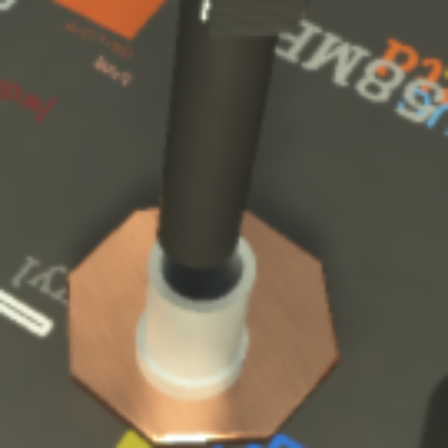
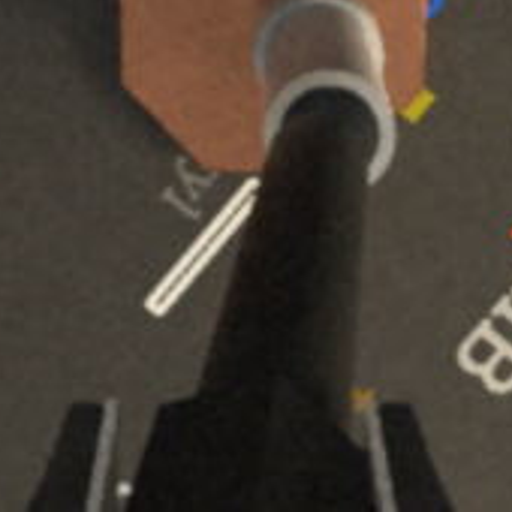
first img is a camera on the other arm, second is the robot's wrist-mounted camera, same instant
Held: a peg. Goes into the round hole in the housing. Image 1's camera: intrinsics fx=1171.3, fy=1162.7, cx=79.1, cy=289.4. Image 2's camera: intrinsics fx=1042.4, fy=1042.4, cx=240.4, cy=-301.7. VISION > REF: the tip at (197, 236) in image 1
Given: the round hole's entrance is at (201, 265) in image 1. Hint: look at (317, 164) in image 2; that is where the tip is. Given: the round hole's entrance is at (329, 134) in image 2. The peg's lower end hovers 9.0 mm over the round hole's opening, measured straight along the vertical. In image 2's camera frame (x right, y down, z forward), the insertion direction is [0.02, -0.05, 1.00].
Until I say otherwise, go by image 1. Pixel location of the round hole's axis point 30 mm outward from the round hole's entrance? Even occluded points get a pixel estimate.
(211, 194)

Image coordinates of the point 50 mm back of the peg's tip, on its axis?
(221, 73)

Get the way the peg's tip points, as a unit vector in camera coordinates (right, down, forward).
[-0.01, 0.60, 0.80]

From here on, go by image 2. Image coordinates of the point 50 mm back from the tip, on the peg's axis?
(287, 329)

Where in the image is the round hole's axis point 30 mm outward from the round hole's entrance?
(341, 221)

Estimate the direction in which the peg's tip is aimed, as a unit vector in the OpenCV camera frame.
[0.15, -0.01, 0.99]

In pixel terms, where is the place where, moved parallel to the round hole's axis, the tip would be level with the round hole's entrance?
(315, 140)

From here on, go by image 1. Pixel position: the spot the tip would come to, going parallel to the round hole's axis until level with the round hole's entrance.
(195, 255)

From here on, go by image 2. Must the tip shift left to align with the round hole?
no

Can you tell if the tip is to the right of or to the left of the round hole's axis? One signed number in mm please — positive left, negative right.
2.9

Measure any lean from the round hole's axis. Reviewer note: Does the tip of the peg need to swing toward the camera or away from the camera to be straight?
The tip needs to swing 4° toward the camera.

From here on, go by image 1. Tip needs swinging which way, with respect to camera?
Away from the camera.
